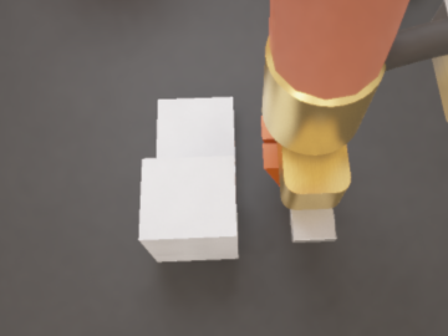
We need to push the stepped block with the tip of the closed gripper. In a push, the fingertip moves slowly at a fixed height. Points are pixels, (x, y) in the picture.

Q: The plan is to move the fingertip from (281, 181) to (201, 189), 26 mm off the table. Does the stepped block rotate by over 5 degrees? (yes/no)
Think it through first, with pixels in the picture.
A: In the picture, it goes mostly left.
The center of mass is at (194, 192).
The push's line passes through the center of mass.
Pushing left, through the center of mass, slides it with almost no turn.
Answer: no
